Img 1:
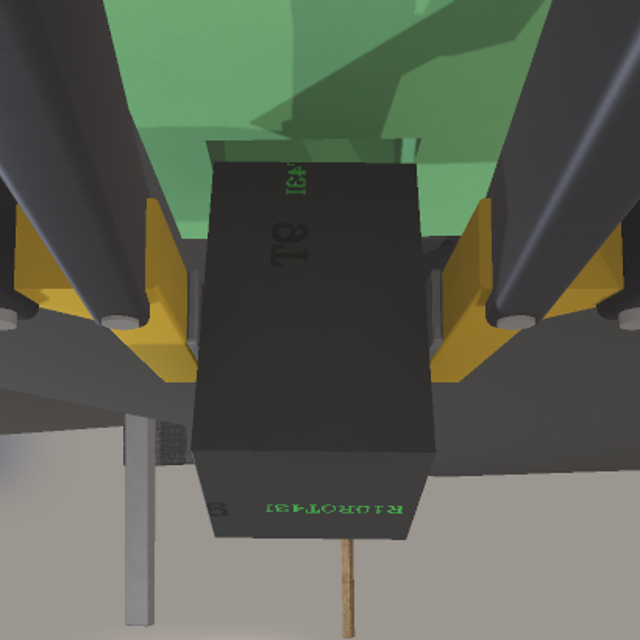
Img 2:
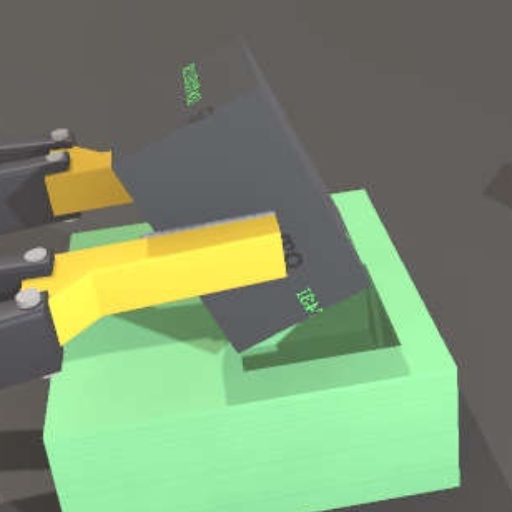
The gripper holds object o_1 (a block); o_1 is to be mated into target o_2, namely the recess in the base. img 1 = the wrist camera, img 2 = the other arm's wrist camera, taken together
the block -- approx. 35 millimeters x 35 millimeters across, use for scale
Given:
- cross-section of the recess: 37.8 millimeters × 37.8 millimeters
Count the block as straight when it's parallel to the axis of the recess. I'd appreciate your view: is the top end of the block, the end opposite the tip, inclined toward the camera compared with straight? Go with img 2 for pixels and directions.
Yes
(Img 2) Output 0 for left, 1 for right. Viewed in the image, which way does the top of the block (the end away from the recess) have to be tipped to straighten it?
1
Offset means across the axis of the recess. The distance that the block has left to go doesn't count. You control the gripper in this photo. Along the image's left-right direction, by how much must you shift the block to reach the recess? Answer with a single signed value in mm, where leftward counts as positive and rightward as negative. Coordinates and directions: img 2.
-3.4 mm
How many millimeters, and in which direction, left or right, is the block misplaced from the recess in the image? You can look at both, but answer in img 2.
3.4 mm, left
